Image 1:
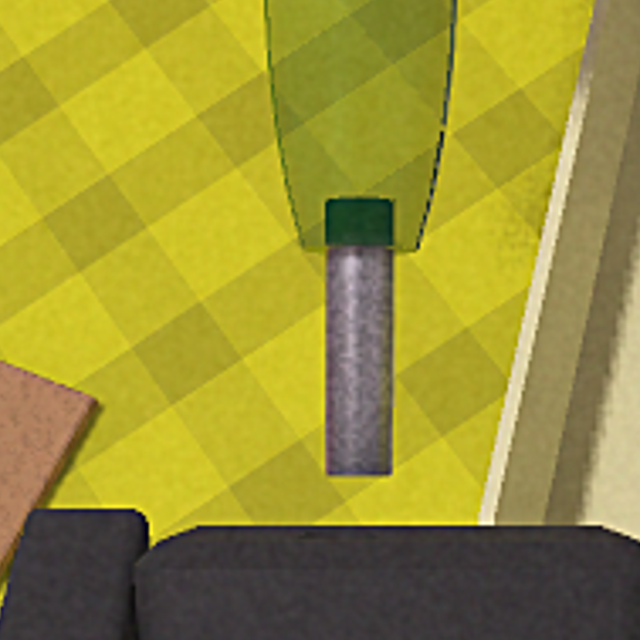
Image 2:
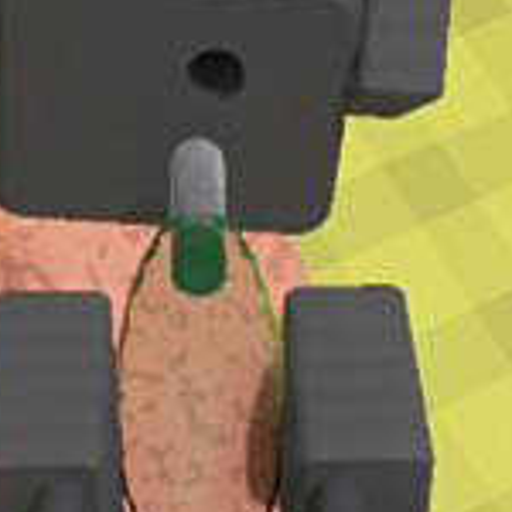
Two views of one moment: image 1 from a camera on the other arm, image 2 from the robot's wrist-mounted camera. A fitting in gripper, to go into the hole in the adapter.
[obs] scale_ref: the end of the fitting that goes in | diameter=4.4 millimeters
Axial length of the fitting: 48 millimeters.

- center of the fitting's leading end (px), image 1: (359, 476)
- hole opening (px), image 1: (339, 535)
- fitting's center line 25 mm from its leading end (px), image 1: (360, 75)
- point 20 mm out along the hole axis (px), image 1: (337, 203)
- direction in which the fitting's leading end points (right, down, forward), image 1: [-0.01, 0.98, 0.18]
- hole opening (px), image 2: (215, 76)
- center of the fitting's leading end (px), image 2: (197, 160)
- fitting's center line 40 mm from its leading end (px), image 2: (200, 460)
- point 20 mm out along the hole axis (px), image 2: (221, 203)
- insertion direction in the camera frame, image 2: [-0.02, -0.66, 0.75]
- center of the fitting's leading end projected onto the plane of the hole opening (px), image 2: (196, 139)
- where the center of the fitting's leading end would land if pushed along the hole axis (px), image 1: (359, 530)
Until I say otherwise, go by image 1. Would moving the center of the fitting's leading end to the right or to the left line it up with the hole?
left
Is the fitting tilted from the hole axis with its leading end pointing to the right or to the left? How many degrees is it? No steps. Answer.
0°
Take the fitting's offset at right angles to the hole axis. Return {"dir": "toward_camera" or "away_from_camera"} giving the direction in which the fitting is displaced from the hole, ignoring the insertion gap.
{"dir": "away_from_camera"}
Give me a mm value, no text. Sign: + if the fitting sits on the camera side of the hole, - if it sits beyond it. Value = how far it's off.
-6.1
